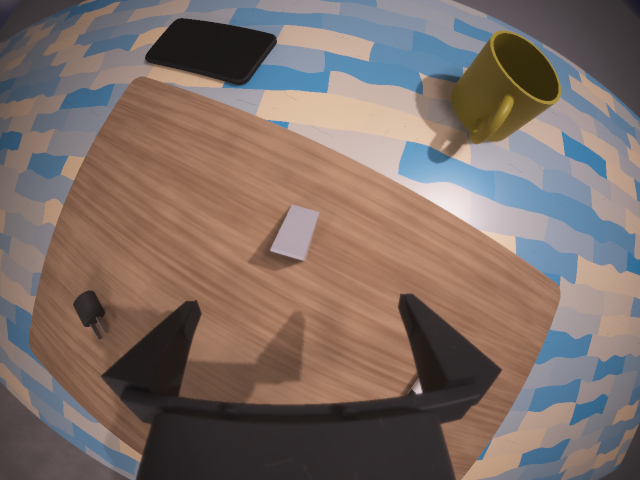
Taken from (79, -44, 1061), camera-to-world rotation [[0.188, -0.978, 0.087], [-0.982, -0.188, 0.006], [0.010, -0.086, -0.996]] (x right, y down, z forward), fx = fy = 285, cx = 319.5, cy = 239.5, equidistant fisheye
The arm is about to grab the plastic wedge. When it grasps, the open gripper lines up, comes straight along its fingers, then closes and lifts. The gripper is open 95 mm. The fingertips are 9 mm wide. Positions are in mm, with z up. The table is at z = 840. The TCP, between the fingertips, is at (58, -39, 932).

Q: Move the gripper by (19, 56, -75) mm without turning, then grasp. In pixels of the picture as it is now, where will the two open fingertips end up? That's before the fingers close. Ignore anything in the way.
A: (177, 252) and (298, 248)

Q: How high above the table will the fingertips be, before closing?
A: 17 mm

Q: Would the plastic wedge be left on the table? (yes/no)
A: yes

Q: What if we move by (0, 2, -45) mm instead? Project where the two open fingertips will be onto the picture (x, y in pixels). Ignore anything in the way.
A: (224, 296) and (375, 291)

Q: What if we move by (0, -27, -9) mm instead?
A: (256, 316) and (441, 305)
